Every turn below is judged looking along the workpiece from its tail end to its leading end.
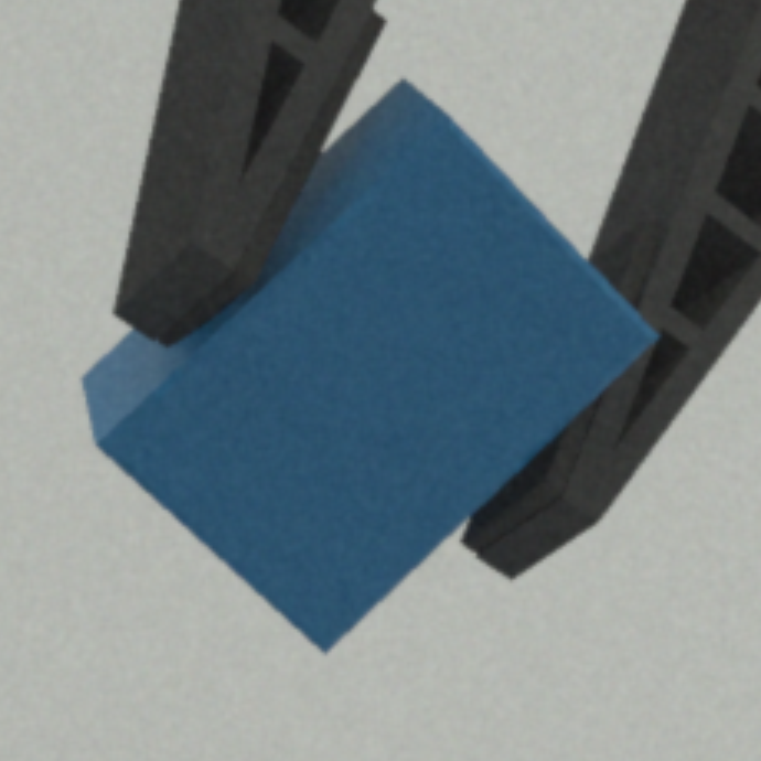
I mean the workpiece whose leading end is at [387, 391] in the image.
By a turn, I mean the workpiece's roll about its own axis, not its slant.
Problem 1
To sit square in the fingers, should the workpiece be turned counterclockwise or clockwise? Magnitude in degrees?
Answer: Clockwise, 10°

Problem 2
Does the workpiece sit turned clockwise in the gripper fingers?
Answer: No

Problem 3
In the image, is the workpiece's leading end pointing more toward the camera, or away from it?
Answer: Toward
